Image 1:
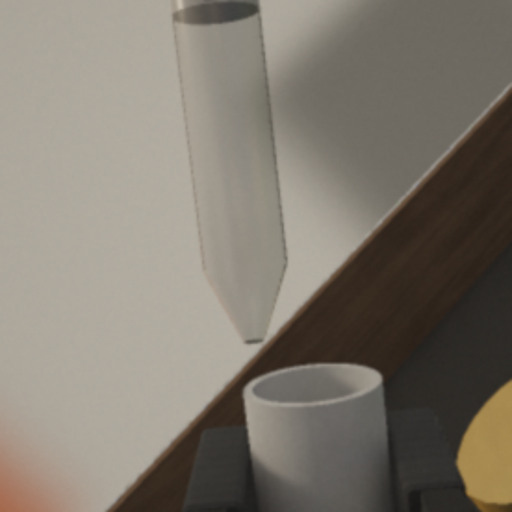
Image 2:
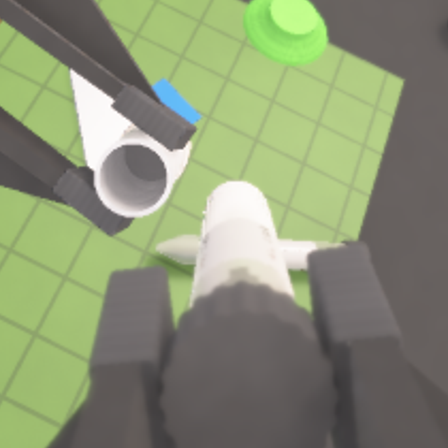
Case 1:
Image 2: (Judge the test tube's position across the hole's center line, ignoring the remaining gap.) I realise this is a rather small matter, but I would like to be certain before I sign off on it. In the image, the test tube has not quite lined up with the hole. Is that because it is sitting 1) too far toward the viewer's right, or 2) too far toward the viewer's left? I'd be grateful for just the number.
1
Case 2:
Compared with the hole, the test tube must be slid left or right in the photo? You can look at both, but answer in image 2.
Left
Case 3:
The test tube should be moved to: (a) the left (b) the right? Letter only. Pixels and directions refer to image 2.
a
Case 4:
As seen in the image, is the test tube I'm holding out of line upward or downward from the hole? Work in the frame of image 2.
downward
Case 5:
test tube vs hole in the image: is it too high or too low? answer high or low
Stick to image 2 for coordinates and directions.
low
